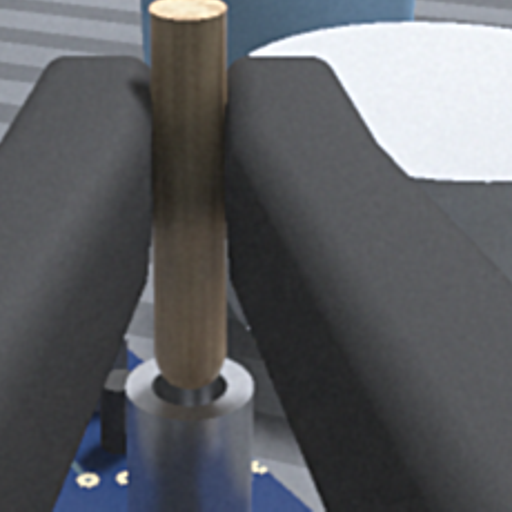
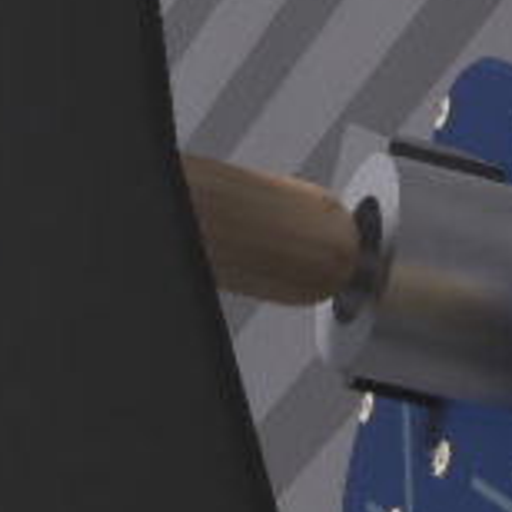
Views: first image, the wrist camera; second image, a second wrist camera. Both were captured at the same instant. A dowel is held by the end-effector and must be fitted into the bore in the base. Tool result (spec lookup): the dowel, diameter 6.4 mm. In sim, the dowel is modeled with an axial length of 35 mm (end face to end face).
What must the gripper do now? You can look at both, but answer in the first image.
It's lined up and straight, so push it straight in.
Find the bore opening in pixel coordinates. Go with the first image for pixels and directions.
(189, 385)
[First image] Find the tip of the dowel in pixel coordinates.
(190, 383)
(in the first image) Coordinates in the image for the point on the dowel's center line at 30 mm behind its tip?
(188, 61)
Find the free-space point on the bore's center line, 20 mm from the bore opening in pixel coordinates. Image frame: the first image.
(189, 175)
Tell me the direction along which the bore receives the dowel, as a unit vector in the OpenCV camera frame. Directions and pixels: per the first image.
[0.00, 0.97, 0.24]
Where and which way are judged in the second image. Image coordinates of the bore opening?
(356, 260)
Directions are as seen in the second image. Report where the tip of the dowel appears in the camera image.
(354, 258)
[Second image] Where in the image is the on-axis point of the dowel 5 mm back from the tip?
(262, 235)
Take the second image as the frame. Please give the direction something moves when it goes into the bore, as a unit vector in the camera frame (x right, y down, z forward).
[0.95, 0.26, 0.19]
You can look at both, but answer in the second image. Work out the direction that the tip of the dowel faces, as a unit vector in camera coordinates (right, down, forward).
[0.95, 0.26, 0.18]
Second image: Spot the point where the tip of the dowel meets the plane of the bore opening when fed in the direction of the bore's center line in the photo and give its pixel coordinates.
(357, 259)
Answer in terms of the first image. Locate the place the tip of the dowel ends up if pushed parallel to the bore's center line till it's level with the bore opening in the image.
(190, 385)
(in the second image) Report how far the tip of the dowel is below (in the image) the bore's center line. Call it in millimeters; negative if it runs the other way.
-0.1
